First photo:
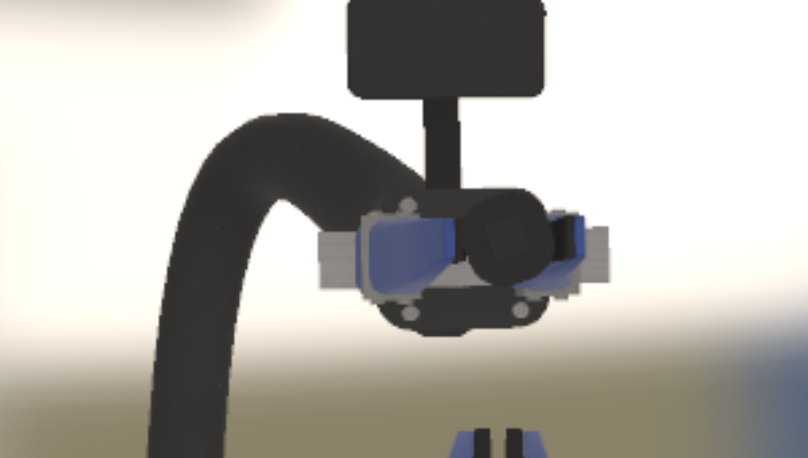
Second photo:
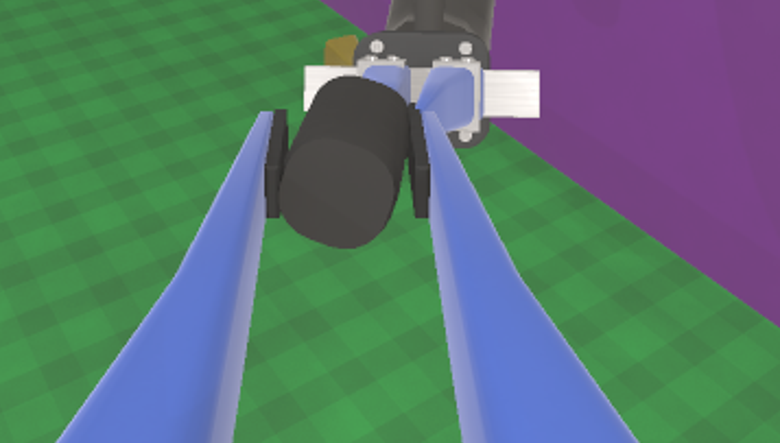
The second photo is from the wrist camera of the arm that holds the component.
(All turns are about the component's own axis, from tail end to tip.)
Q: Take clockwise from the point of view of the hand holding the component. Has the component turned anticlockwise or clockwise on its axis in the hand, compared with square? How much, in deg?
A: 17.6° clockwise
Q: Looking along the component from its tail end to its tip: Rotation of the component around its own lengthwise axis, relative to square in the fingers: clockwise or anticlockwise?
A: clockwise
